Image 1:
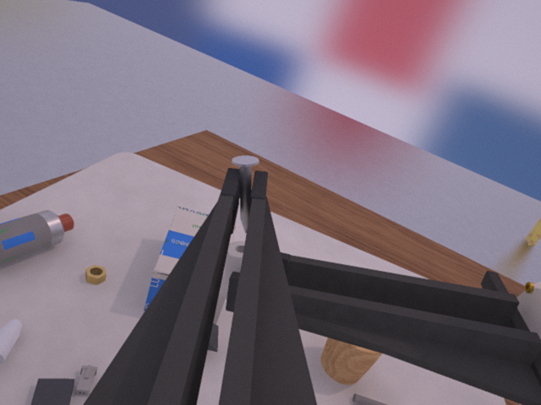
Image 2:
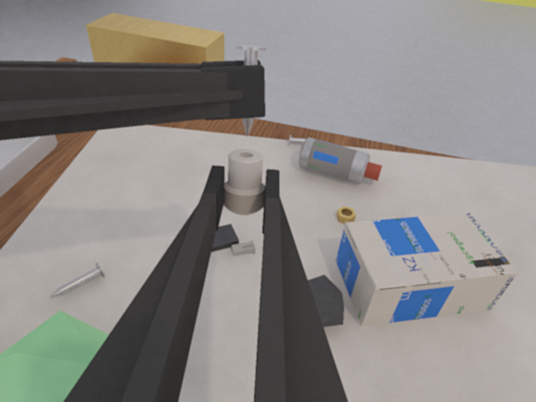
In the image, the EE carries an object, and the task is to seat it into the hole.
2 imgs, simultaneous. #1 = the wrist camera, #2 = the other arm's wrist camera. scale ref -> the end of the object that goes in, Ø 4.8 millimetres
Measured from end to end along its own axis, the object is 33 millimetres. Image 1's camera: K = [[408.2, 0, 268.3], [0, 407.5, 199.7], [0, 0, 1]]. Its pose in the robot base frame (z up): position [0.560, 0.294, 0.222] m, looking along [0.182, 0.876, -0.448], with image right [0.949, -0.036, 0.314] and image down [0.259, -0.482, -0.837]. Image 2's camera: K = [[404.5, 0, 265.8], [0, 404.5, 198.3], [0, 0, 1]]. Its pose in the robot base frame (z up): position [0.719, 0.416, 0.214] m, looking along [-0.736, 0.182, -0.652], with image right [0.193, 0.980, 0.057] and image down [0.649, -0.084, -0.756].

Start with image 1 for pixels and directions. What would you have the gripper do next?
Tilt the object's tail end 4.4 deg right, pivoting on its tip. Move the object 1.3 mm left. Then guide it straight in.
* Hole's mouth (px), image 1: (241, 248)
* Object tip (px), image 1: (245, 232)
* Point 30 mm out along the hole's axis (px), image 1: (246, 186)
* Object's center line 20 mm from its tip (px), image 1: (245, 189)
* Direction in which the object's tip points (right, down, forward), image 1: [-0.02, 0.91, 0.42]
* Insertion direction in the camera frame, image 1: [-0.09, 0.90, 0.43]
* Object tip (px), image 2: (247, 136)
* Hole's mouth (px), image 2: (245, 155)
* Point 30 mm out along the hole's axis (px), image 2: (249, 78)
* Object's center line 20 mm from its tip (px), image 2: (249, 83)
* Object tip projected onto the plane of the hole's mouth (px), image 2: (246, 156)
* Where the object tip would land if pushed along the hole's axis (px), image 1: (244, 249)

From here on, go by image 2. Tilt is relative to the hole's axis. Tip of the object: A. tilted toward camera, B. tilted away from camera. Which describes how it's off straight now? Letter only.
A

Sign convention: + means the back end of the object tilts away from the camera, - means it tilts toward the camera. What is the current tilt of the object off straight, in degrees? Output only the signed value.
+4.5
